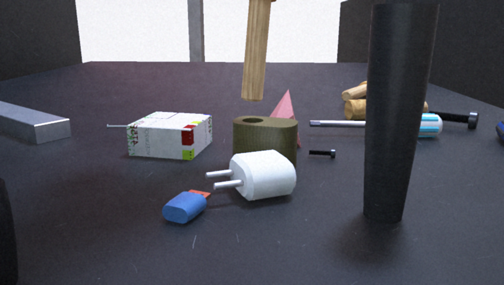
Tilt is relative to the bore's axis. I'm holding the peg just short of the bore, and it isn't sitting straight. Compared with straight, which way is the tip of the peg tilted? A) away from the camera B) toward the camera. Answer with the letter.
B

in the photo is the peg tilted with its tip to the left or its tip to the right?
left
